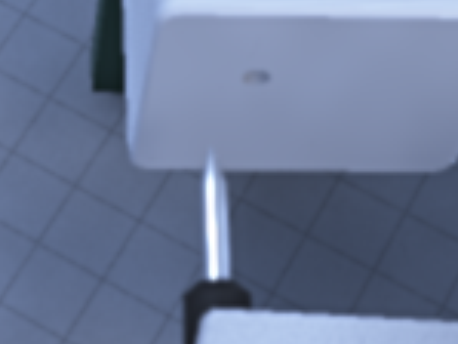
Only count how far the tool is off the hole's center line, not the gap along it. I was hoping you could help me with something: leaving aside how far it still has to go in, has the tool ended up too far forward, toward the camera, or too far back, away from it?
forward
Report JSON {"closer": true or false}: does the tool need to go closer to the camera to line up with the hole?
{"closer": false}
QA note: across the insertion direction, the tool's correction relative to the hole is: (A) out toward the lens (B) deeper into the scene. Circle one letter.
B
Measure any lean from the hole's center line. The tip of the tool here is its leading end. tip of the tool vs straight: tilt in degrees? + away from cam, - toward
-11°
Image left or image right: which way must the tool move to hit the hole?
Image right
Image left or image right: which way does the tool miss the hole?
Image left
